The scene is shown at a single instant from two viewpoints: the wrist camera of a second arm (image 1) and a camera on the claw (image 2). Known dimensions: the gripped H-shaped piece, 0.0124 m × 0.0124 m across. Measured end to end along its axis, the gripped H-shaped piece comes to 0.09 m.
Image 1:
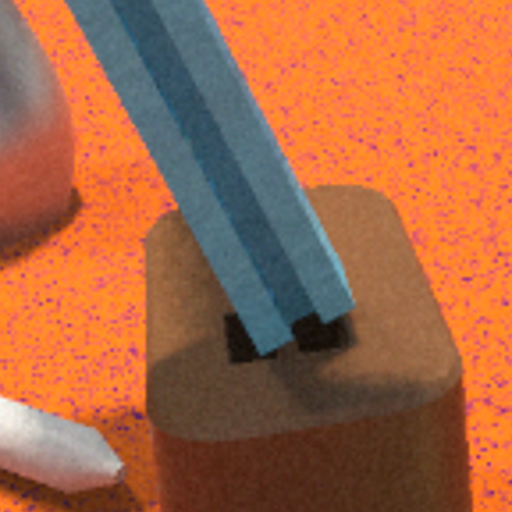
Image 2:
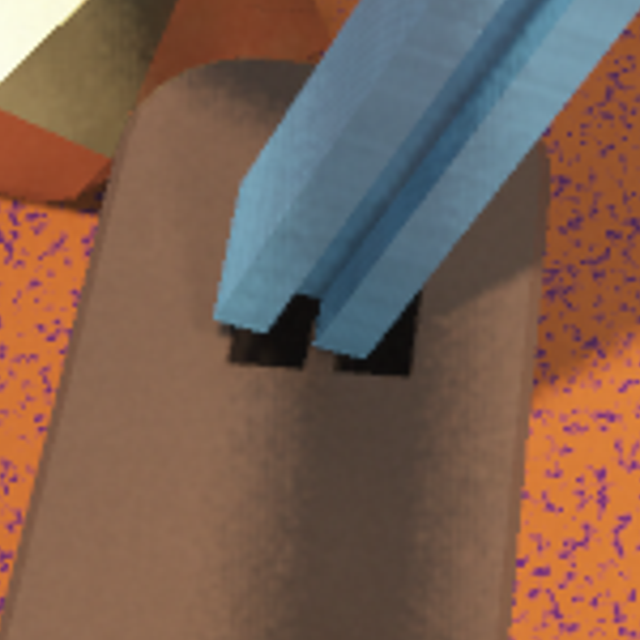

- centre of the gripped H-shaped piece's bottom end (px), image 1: [303, 308]
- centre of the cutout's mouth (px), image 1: [285, 328]
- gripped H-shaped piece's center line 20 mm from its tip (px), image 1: [230, 174]
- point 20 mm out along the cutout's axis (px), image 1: [269, 177]
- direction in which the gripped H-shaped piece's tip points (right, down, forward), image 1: [0.38, 0.86, 0.34]
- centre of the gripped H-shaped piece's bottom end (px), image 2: [301, 270]
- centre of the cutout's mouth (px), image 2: [331, 289]
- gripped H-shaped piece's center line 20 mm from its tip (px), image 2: [393, 141]
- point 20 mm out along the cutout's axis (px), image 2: [332, 149]
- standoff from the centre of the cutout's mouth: 0.23 cm
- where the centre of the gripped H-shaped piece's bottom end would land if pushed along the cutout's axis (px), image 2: [301, 286]
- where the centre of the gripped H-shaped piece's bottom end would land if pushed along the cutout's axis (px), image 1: [304, 326]
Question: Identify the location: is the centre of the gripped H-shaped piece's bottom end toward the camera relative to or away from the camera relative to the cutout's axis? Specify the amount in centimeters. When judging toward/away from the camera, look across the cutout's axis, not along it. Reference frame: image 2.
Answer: 0.05 cm away
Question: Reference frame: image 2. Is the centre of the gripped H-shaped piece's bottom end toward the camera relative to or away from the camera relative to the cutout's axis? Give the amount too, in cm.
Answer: 0.05 cm away
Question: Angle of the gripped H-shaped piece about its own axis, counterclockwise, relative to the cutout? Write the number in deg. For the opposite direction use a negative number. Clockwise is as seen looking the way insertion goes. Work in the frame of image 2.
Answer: 0
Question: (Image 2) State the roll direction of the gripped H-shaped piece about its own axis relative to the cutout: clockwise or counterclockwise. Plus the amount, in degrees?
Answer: 0°
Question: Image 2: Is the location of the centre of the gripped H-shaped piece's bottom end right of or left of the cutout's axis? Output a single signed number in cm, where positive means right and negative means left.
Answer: -0.23
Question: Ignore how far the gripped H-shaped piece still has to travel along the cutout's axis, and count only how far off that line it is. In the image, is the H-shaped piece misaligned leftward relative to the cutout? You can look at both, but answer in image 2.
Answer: Yes
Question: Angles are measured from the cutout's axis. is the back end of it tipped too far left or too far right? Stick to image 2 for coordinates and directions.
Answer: right
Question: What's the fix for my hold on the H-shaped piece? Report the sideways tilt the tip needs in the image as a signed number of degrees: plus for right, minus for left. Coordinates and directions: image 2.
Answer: 20°
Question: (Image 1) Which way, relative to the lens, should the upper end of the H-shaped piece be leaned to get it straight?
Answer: Away from the lens
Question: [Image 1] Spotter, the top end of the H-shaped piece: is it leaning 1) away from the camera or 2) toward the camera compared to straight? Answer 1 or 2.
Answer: 2
